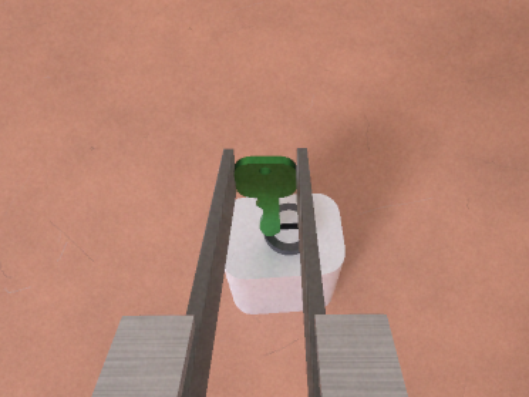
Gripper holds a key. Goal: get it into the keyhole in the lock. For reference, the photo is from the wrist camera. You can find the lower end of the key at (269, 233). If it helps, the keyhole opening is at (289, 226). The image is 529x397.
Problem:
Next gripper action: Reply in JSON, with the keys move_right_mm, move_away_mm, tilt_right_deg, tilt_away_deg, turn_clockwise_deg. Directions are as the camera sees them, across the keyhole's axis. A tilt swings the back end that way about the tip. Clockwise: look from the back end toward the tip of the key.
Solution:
{"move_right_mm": 8.4, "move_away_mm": 4.0, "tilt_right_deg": 0, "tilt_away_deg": -4, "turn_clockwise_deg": -3}
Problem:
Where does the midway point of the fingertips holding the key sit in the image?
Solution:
(265, 169)
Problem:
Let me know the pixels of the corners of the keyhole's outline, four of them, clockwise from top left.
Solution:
(277, 224), (300, 222), (301, 228), (277, 230)
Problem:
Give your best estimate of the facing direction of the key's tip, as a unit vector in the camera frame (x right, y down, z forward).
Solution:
[0.01, 0.61, 0.79]
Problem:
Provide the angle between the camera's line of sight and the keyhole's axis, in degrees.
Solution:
24 degrees
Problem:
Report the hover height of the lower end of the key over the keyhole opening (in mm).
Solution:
2.0 mm
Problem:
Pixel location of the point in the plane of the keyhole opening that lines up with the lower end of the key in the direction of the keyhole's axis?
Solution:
(269, 235)
